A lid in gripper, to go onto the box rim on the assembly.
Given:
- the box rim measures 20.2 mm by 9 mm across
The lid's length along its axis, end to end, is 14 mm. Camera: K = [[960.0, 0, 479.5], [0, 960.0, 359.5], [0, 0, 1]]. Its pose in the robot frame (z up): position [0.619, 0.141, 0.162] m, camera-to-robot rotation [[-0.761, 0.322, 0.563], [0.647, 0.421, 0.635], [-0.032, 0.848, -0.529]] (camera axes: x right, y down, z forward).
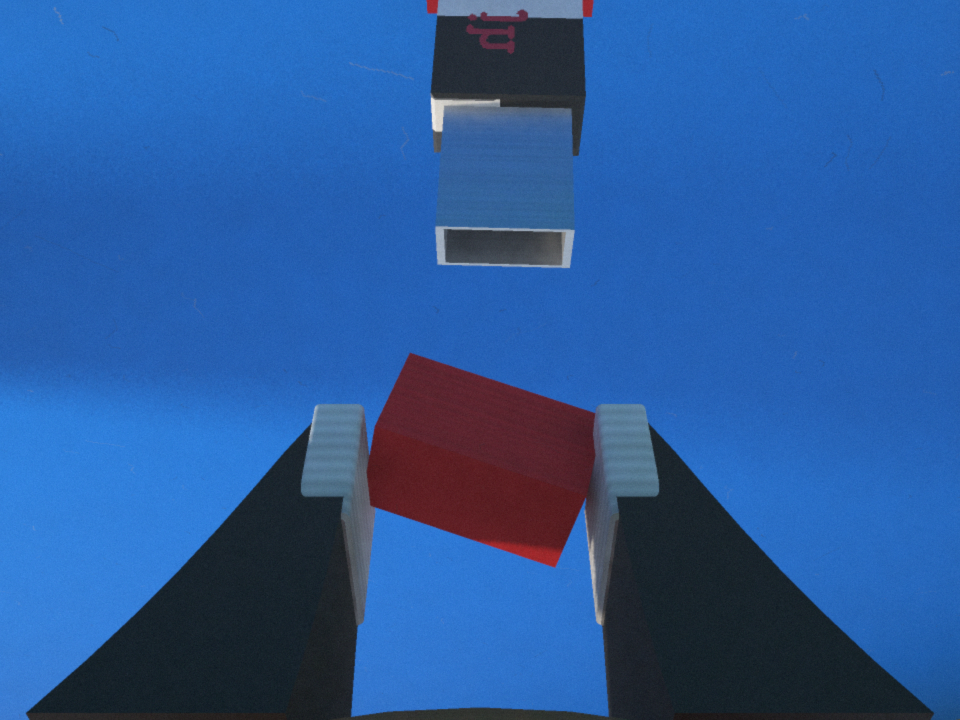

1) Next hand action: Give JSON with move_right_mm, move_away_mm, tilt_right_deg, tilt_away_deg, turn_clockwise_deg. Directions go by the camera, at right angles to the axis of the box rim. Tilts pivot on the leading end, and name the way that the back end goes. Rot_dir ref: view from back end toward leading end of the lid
{"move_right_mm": 0.6, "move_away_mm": 1.7, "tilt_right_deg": 12, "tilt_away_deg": 17, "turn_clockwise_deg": -9}
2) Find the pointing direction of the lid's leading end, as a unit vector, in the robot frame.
[0.03, 0.36, -0.93]
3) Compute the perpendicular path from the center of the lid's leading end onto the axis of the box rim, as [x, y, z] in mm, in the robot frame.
[0.6, 1.7, 0.0]
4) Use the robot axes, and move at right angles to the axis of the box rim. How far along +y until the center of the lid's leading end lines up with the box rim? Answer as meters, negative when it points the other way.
0.0017
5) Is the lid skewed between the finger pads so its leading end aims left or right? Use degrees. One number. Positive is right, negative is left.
14
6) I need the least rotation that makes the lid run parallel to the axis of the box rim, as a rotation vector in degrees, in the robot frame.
[-21, 2, 0]
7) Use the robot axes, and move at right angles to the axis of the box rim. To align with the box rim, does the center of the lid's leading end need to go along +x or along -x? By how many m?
0.0006 m +x
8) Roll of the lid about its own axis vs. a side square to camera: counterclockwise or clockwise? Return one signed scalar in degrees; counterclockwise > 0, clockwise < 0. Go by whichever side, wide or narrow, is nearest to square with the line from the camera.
1
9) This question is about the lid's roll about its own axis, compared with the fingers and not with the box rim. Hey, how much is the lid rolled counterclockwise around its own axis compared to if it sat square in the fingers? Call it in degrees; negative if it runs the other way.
-12
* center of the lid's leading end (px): [495, 421]
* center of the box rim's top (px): [504, 247]
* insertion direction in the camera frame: [0.03, -0.85, 0.53]
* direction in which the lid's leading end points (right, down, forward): [0.24, -0.63, 0.74]
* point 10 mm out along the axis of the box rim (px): [502, 302]
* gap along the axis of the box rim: 0.0302 m
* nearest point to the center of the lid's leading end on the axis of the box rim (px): [499, 427]
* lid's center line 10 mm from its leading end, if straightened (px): [493, 491]
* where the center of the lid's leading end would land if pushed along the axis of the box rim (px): [500, 240]
